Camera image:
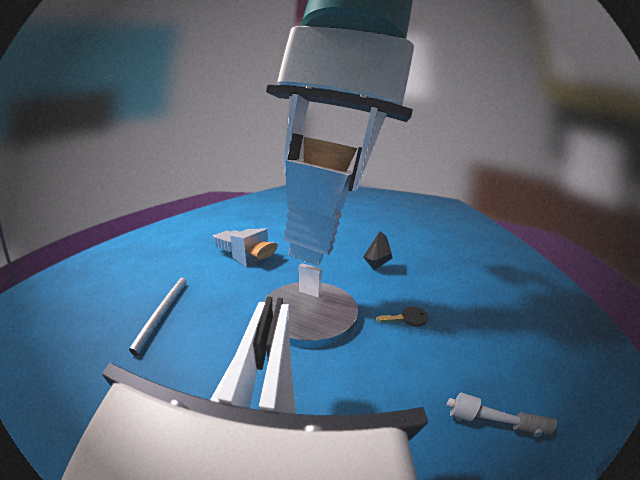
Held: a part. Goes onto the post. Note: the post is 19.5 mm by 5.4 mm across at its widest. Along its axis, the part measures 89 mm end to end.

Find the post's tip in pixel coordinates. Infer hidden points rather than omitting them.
(310,267)
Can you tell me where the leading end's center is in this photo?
(305,257)
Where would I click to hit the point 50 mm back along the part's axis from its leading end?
(318,196)
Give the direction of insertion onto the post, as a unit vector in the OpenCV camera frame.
[-0.03, 0.94, 0.34]
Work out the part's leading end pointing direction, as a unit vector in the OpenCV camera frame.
[-0.20, 0.89, 0.41]
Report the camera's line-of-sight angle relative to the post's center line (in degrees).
63°
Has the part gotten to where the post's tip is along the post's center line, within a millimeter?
No
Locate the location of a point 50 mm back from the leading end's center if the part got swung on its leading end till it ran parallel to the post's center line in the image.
(306,194)
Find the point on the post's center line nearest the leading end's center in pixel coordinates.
(310,254)
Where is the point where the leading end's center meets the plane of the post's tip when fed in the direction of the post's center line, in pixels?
(305,270)
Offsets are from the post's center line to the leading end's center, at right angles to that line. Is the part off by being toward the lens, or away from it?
Toward the lens, 6.8 mm.
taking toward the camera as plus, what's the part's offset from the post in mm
+6.8 mm
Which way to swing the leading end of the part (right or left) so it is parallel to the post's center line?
Right
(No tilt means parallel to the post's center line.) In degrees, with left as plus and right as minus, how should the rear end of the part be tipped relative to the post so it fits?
+10°
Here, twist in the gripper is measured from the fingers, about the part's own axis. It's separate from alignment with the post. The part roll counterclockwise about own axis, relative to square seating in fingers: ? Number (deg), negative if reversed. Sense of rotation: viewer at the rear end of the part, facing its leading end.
-4
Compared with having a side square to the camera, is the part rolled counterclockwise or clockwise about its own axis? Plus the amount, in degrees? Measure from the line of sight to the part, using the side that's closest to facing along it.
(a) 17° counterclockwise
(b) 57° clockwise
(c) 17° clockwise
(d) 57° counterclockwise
c
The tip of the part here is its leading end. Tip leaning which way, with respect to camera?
Away from the camera.
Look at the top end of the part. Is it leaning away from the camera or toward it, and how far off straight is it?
Toward the camera, 5 degrees
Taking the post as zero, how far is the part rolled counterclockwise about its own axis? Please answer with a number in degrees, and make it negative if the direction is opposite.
8
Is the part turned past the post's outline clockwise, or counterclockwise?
counterclockwise
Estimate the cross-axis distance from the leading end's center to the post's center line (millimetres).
7.9 mm
